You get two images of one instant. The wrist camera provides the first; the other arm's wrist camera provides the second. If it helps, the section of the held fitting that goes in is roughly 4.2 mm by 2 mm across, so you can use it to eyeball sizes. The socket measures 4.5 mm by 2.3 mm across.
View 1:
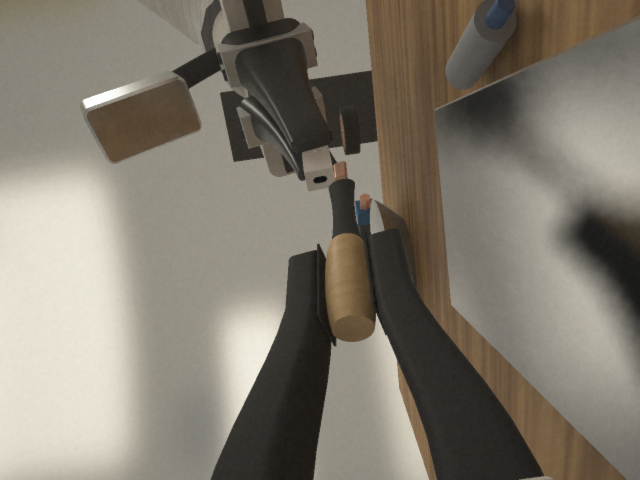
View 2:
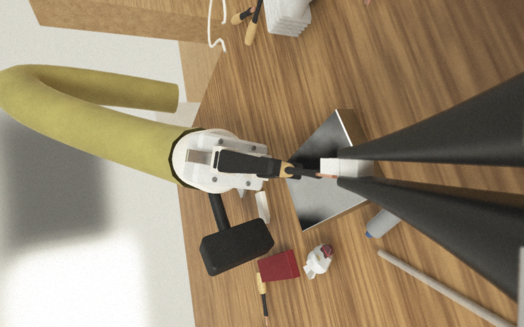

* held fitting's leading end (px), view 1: [339, 164]
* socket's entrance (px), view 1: [320, 179]
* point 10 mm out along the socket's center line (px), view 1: [322, 195]
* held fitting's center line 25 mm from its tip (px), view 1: [343, 211]
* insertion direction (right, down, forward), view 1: [-0.08, -0.62, 0.78]
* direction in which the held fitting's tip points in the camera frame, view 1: [0.00, -0.66, 0.75]
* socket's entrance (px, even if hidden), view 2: [328, 165]
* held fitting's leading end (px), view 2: [334, 176]
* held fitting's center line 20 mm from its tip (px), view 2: [309, 173]
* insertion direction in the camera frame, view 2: [0.43, 0.04, -0.90]
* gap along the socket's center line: 3.5 mm
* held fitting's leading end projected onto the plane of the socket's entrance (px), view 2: [339, 177]
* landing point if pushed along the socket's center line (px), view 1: [338, 159]

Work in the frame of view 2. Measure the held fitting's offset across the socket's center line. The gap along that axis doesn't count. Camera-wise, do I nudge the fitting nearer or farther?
nearer

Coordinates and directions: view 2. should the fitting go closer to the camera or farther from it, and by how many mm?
closer to the camera, 7.8 mm

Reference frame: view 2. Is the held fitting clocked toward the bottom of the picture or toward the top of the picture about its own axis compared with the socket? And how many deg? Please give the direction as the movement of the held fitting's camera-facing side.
10° up

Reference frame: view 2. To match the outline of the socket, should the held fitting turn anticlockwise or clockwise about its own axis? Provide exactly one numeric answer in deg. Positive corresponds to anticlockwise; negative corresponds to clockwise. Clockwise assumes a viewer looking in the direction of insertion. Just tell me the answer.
-10

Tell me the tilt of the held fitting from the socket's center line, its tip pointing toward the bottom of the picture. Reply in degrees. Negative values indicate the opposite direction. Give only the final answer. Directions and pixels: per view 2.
1

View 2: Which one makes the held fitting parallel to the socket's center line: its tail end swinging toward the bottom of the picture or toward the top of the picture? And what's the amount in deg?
1° down

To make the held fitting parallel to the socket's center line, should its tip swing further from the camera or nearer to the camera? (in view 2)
nearer

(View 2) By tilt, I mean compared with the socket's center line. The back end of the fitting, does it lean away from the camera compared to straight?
No

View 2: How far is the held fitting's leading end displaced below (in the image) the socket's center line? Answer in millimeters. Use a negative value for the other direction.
5.3
